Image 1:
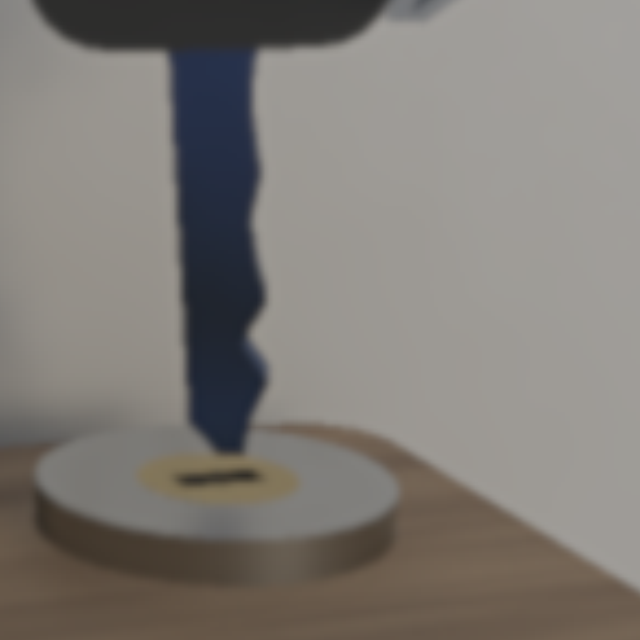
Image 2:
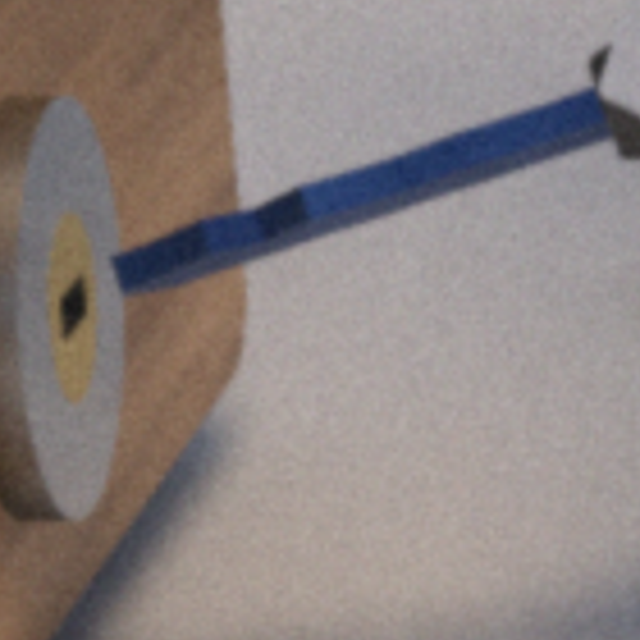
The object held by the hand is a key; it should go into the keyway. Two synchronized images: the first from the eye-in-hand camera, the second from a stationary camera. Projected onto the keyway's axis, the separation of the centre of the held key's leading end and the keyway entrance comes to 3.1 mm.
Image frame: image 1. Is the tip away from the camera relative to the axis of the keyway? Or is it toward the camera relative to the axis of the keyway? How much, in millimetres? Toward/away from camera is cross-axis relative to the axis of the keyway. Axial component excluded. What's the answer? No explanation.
1.7 mm toward

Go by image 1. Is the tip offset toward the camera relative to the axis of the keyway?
yes
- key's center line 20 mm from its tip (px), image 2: [417, 175]

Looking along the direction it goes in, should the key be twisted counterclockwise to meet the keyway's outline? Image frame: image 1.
Yes.

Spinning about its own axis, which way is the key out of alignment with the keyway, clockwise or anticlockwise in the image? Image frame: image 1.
It's out clockwise.
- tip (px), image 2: [117, 277]
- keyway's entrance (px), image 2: [72, 307]
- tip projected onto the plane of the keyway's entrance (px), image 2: [69, 278]
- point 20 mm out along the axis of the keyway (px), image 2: [383, 298]
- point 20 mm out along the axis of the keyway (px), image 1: [233, 213]
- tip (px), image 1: [231, 446]
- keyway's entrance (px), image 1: [218, 478]
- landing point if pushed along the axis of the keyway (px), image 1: [229, 486]
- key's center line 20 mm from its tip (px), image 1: [221, 206]

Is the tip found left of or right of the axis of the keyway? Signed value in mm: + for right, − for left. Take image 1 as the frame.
+0.8

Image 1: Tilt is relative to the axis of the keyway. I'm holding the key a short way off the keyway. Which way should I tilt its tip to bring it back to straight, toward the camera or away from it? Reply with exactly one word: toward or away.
toward

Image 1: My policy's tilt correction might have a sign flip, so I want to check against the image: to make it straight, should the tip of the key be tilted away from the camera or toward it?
The tip should be tilted toward the camera.
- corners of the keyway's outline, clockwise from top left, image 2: [82, 270], [87, 314], [62, 344], [58, 299]
